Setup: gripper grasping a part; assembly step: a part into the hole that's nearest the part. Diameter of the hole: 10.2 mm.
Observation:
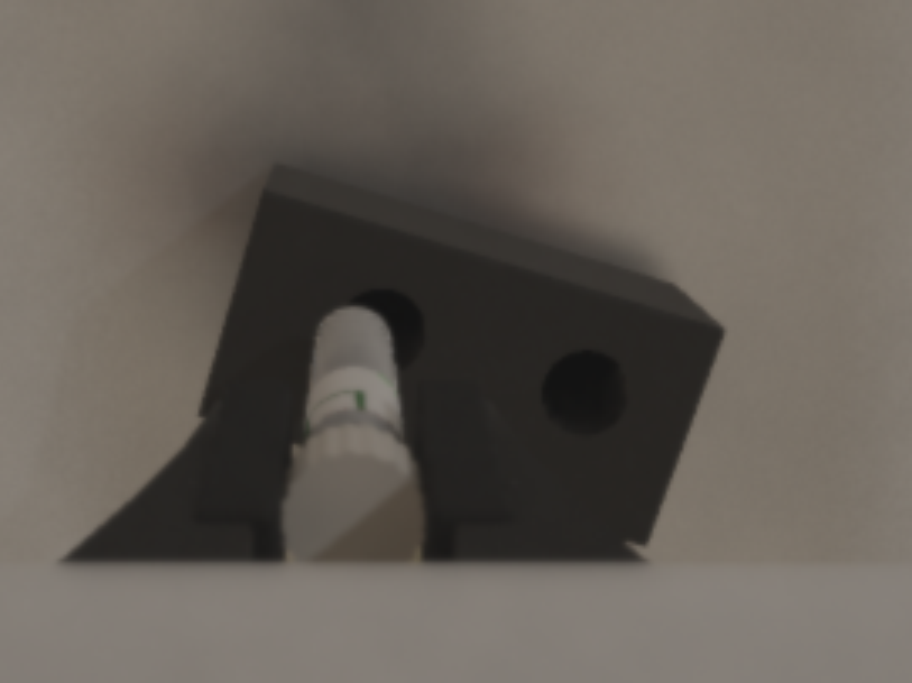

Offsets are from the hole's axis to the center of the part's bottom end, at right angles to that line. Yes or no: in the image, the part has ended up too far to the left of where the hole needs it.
Yes
